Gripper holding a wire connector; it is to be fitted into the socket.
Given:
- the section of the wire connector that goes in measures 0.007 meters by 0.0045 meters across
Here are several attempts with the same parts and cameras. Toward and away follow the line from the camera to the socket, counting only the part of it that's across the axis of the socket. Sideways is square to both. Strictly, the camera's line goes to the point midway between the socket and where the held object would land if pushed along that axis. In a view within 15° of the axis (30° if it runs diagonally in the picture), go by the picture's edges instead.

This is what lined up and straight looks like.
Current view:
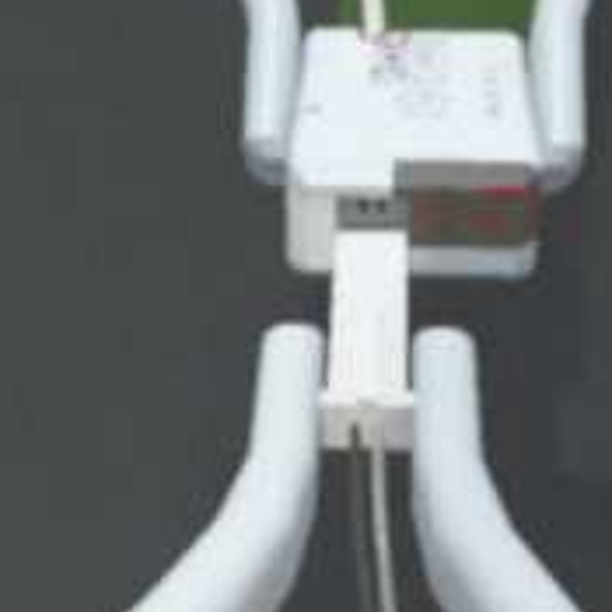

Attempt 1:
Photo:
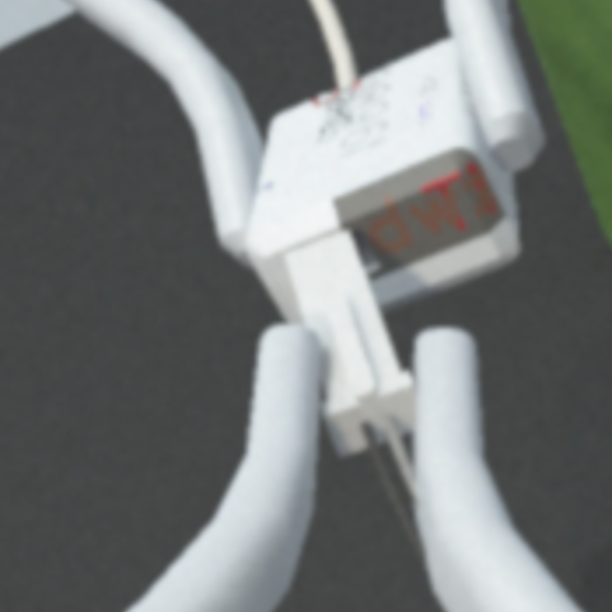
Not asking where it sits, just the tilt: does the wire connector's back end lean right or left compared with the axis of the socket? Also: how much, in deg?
right, 13°

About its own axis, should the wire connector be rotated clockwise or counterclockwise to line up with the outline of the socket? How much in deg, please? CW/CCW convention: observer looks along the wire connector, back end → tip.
counterclockwise, 8°

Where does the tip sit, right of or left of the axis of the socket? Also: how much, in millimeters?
left, 1.6 mm

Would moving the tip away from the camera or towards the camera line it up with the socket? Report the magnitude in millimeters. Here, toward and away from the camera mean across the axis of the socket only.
away, 2.4 mm
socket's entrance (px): (337, 261)
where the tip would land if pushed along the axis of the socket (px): (325, 240)

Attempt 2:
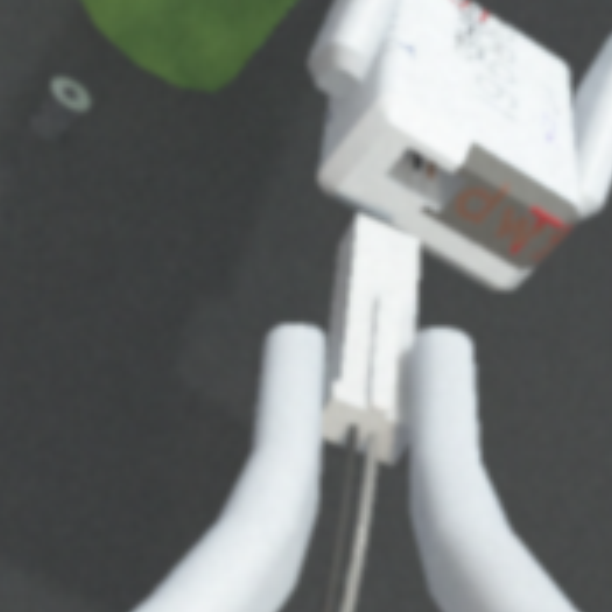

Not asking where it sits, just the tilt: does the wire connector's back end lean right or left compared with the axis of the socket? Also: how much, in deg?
0°

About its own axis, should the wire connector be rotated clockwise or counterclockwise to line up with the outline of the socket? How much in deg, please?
clockwise, 8°

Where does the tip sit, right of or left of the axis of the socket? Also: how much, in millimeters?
left, 4.3 mm

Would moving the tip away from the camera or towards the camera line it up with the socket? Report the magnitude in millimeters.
towards, 0.3 mm
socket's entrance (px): (423, 179)
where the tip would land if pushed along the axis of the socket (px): (384, 179)

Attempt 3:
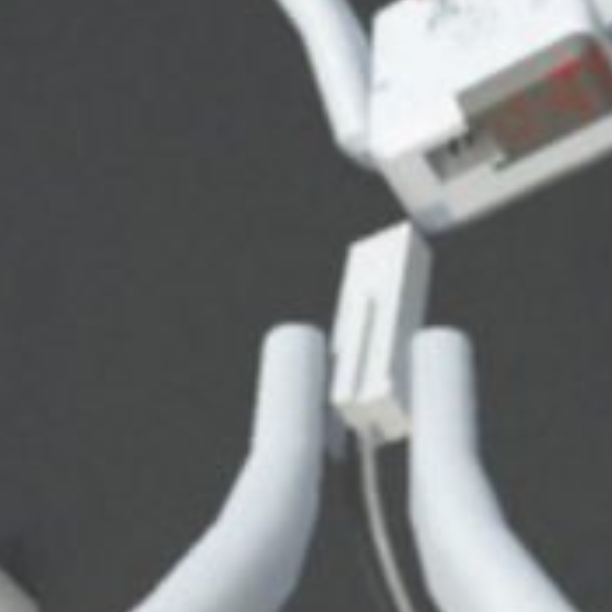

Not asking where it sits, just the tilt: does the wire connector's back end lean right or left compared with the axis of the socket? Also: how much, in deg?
left, 5°

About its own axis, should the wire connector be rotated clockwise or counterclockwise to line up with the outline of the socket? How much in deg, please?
counterclockwise, 1°

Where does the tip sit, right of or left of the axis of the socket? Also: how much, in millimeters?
left, 7.8 mm

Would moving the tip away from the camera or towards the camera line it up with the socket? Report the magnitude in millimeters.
towards, 3.8 mm
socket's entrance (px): (463, 155)
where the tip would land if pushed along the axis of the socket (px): (392, 189)

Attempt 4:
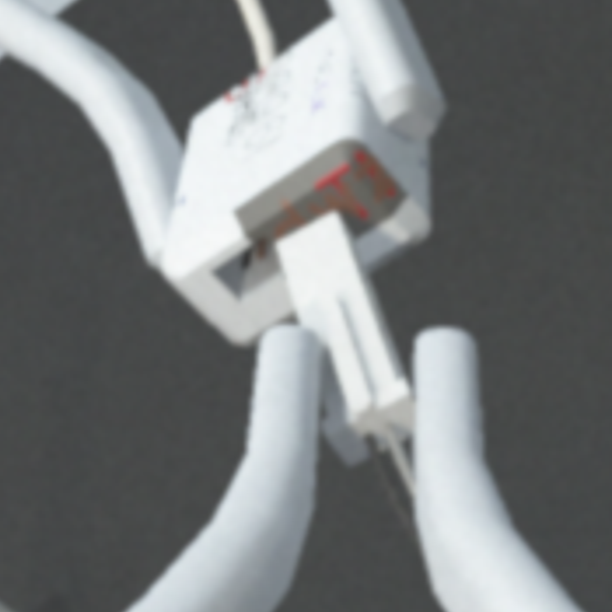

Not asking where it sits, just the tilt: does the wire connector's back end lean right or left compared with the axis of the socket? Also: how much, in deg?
right, 14°

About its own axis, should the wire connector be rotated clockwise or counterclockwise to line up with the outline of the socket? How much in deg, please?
counterclockwise, 11°

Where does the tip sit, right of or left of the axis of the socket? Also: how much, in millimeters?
right, 6.3 mm

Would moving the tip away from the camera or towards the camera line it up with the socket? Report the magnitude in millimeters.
away, 6.1 mm
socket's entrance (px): (251, 270)
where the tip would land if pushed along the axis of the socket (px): (315, 228)

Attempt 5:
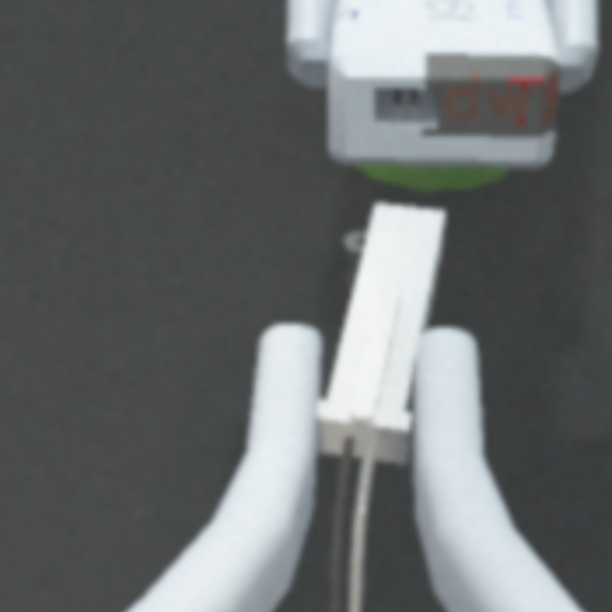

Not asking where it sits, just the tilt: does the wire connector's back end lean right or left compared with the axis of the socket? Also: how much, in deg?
left, 9°

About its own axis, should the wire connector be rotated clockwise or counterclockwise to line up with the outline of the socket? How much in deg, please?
0°

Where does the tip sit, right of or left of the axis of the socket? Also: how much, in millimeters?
right, 0.2 mm

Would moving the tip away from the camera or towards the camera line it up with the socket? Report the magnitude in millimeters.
away, 2.2 mm
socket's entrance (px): (405, 107)
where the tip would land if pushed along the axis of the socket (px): (407, 90)

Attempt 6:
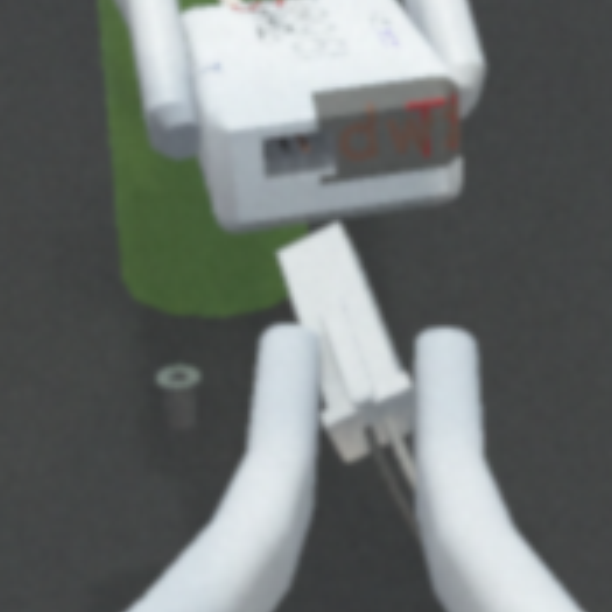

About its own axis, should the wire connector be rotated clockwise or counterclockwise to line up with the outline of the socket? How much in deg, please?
clockwise, 21°

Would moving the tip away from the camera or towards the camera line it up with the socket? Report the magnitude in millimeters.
towards, 7.4 mm
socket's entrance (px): (298, 155)
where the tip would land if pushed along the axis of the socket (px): (304, 221)

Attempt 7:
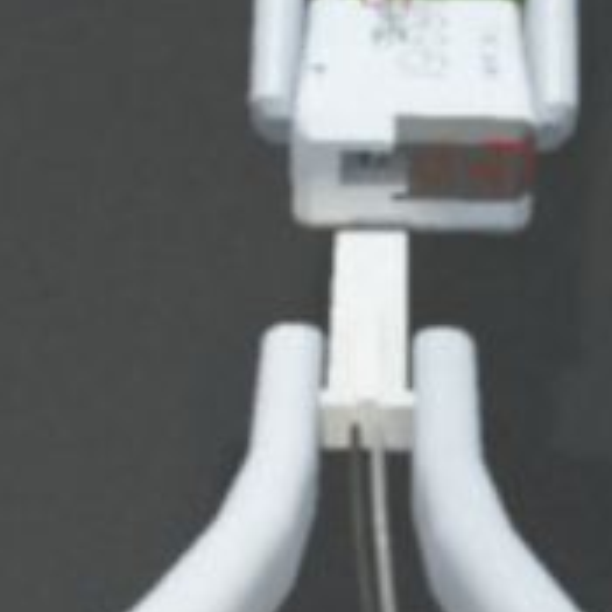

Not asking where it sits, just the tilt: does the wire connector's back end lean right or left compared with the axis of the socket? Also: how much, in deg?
0°

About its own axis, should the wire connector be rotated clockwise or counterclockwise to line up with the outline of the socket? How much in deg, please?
0°

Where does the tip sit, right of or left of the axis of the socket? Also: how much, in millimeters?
0.0 mm

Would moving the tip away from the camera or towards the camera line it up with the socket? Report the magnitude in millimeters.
towards, 0.3 mm
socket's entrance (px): (373, 171)
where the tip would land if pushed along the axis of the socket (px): (373, 173)
